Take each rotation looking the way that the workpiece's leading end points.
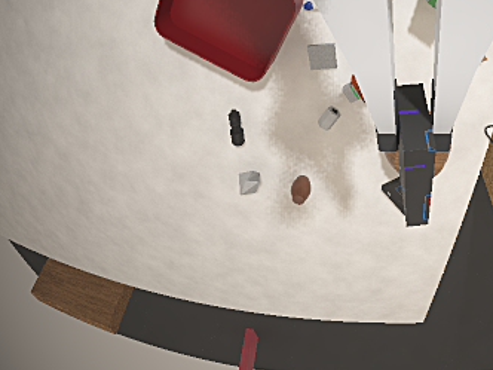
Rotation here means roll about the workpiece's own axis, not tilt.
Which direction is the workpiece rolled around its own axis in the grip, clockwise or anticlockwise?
Anticlockwise
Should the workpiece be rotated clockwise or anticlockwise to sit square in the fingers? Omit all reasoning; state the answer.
Clockwise
